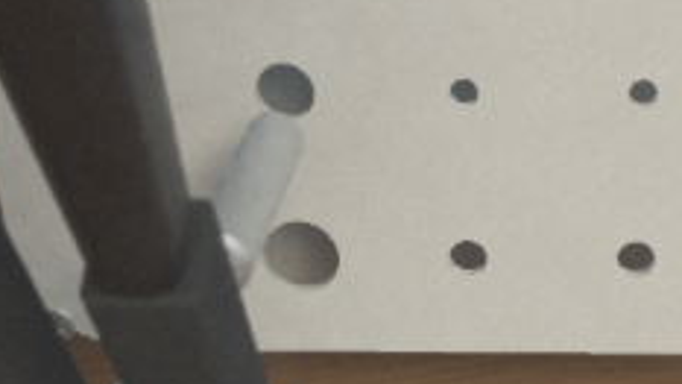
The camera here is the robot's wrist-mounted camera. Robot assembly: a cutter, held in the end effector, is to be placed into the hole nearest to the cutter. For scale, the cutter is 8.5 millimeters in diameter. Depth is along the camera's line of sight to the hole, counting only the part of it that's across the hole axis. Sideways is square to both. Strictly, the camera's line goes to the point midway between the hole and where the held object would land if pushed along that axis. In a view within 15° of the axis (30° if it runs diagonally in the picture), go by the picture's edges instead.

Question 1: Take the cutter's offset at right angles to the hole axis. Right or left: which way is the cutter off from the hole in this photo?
It's off to the right.

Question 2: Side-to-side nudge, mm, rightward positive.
-2 mm

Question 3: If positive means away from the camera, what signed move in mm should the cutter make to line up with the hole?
-3 mm

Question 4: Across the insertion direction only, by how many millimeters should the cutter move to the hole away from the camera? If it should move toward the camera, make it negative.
-3 mm
